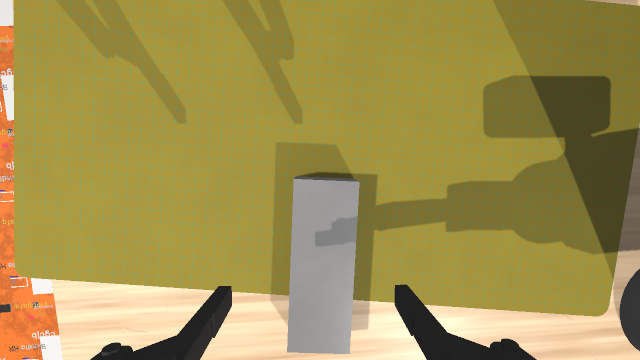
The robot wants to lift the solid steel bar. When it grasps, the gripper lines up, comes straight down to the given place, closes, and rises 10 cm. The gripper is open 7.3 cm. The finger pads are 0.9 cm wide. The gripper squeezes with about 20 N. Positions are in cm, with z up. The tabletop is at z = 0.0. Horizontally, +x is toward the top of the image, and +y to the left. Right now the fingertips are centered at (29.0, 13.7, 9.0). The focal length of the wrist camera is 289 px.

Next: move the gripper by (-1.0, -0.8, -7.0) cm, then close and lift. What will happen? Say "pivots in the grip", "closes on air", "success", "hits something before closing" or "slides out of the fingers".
success

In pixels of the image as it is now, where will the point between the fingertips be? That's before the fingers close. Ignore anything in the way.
(325, 261)

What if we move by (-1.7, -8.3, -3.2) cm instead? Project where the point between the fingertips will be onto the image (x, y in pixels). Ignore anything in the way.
(459, 296)

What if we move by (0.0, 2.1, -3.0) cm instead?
(276, 269)
